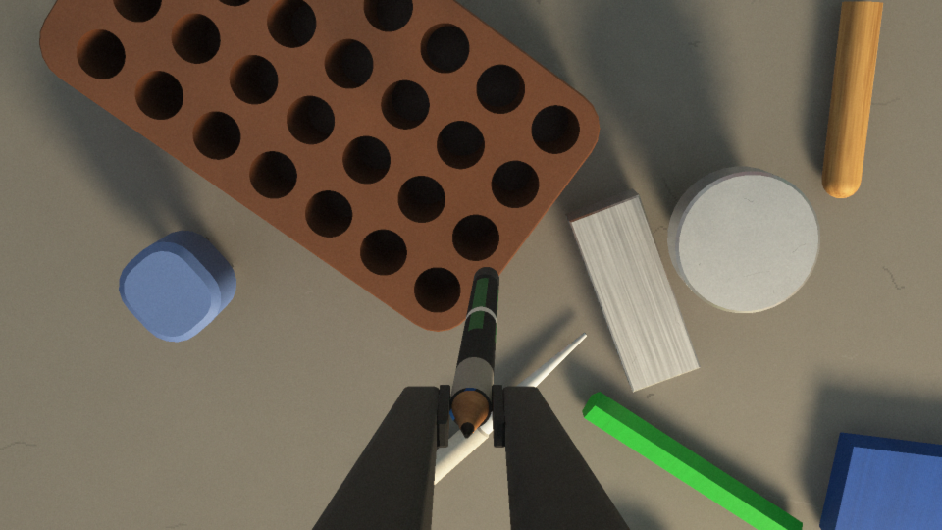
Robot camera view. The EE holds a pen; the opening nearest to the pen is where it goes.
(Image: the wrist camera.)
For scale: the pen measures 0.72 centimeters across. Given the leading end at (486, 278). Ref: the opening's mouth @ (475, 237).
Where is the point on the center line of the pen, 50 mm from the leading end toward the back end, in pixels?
(481, 320)
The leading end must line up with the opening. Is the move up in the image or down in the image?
up
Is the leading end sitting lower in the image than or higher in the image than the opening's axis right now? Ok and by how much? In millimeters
lower, 5.6 mm
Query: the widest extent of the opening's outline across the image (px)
47 px
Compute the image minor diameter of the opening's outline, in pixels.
46 px
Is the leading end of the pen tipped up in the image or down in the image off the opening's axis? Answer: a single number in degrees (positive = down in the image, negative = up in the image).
2
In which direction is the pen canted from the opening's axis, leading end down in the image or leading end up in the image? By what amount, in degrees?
down, 2 deg
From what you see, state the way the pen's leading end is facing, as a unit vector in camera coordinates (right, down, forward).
[0.04, -0.18, 0.98]
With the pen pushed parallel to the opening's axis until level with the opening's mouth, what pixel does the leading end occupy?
(485, 255)
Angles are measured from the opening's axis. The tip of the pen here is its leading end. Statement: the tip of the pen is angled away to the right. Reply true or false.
true
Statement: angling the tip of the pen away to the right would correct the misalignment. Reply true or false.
false
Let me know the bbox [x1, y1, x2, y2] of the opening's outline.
[452, 214, 499, 261]
